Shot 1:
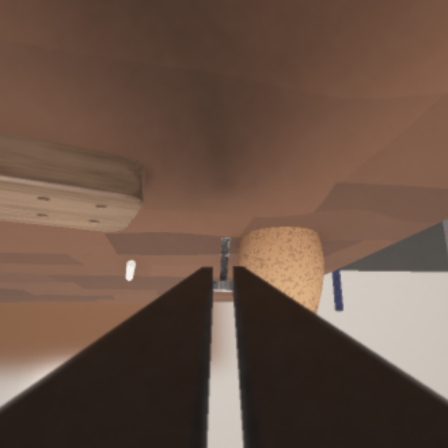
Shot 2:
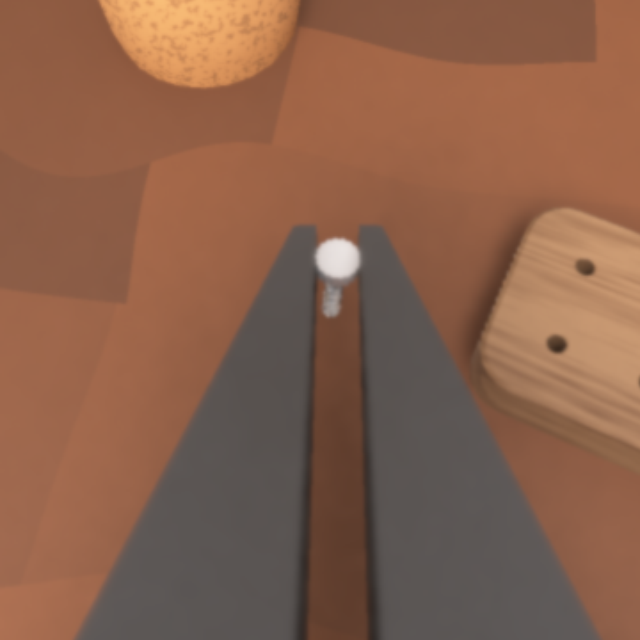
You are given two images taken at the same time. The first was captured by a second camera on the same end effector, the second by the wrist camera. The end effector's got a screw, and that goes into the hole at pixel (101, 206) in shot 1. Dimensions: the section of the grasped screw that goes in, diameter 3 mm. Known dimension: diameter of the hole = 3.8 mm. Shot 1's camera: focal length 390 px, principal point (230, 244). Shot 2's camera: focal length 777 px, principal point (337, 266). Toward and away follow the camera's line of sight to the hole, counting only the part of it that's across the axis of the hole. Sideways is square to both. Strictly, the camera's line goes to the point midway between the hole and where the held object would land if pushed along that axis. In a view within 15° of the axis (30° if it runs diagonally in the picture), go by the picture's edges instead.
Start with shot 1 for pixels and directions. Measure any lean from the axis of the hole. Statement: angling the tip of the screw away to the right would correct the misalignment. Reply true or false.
false
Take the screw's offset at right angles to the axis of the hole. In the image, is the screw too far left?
No
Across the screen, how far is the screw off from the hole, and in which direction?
42.6 mm to the right
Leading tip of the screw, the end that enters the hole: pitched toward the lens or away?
Toward the lens
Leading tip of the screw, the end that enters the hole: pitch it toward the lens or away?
Away
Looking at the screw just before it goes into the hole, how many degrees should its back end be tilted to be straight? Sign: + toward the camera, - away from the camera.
+4.3°
